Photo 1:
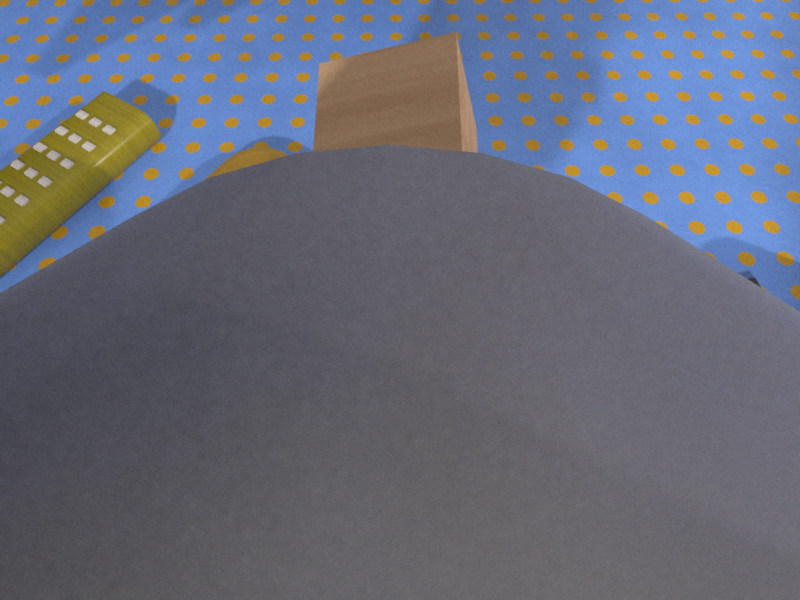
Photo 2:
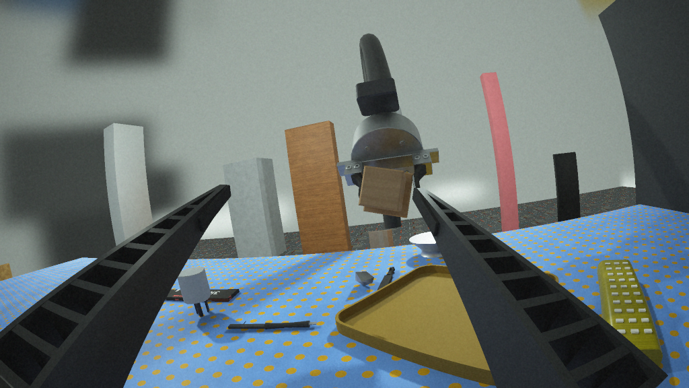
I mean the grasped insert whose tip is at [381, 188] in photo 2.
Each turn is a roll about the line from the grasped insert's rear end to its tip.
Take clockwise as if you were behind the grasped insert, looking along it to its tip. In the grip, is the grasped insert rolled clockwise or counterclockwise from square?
counterclockwise
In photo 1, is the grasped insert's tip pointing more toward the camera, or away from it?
away
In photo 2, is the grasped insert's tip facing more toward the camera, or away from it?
toward
